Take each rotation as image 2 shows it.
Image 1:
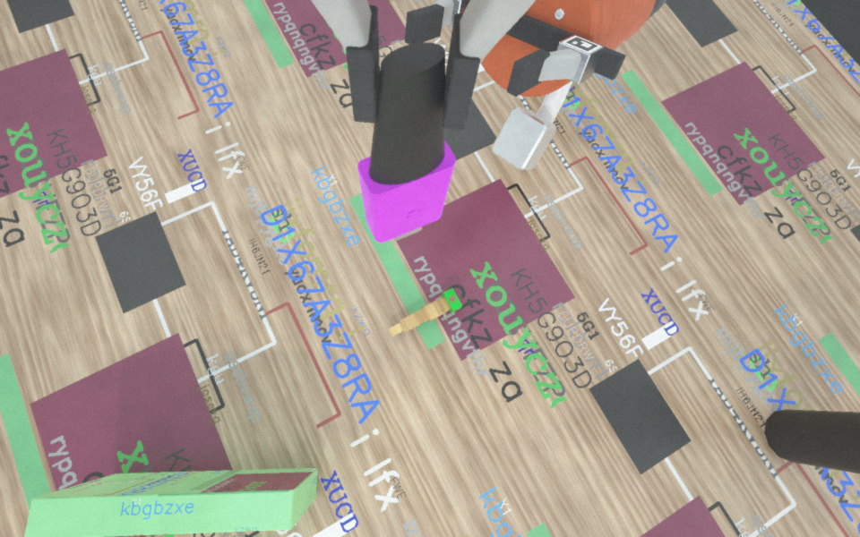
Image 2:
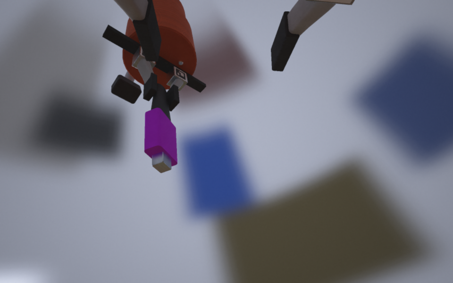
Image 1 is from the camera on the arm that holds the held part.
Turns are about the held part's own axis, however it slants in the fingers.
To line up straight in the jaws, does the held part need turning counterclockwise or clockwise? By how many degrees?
29 degrees counterclockwise
